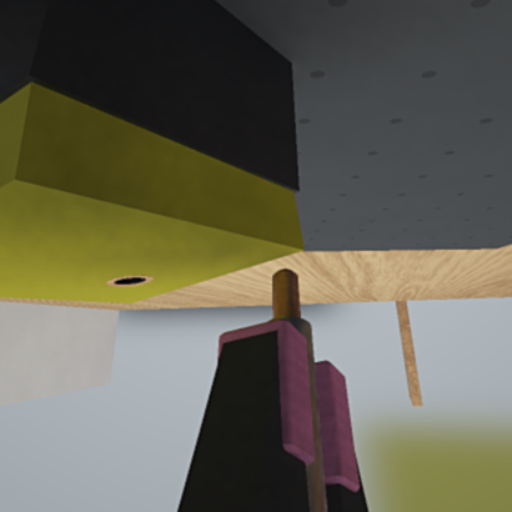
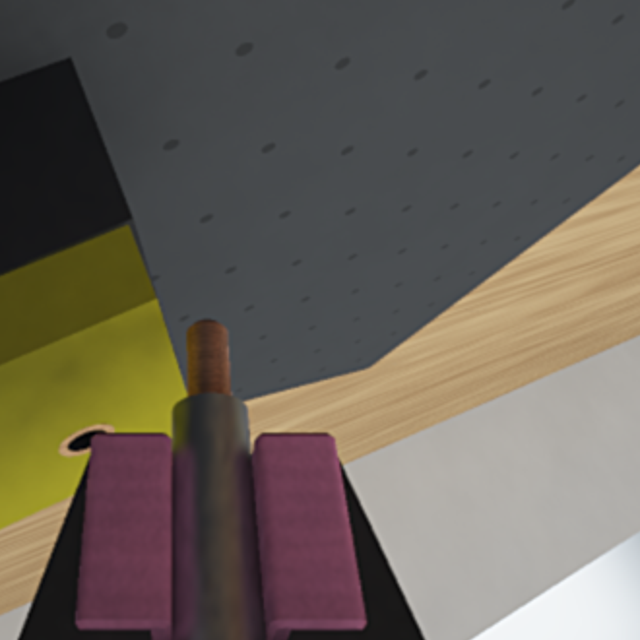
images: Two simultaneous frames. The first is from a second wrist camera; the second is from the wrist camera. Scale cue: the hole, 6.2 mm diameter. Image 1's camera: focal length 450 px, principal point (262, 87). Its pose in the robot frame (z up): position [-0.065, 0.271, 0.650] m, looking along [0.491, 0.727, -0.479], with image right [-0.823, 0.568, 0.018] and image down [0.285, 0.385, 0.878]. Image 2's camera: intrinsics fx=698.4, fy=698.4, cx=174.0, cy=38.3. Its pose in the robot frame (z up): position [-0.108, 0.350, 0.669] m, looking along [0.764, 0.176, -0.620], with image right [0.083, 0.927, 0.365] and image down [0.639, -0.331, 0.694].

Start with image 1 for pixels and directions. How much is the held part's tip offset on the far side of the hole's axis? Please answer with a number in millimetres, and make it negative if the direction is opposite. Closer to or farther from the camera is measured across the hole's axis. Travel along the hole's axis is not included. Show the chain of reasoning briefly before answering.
Image 1: tip at (284, 273), hole at (130, 280)
Image 2: tip at (206, 326), hole at (87, 440)
Let g be the gap along the axis, d the offset away from image 1's camera, and s the offset to the right in image 1
s ≈ 31.2 mm
In image 1 it looks 1.4 mm out along the axis: 0.98 g + 0.2 d - 0.03 s = 1.4
In image 2 it looks 18.8 mm across the axis (right is positive): 0.84 d + 0.54 s = 18.8
Solving: g = 1.9 mm, d = 2.3 mm
Answer: 2.3
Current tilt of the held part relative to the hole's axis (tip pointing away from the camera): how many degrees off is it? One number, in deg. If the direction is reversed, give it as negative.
18
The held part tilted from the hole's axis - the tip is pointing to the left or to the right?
Right
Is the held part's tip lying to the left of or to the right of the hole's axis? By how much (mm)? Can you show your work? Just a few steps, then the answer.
Tip at (284, 273), hole at (130, 280)
Gap along the axis ≈ 2.0 mm
Pushed straight in, it lands at (283, 263)
Its miss has a component of 154.1 px to the right
Scale that way ≈ 4.94 px/mm
Offset = 154.1 / 4.94 = 31.2 mm
Answer: Right, 31.2 mm
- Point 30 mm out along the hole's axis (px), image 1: (126, 478)
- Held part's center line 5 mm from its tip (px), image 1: (285, 297)
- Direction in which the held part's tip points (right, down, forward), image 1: [0.00, -0.61, 0.79]
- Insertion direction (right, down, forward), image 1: [-0.14, -0.83, 0.55]
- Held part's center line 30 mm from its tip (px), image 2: (217, 606)
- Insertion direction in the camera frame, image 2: [-0.35, -0.59, 0.73]
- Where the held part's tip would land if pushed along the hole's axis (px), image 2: (201, 313)
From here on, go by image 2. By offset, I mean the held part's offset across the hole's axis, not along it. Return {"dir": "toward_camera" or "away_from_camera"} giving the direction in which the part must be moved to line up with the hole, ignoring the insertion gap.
{"dir": "away_from_camera"}
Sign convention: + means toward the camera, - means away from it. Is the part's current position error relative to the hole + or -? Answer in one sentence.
The error is +.
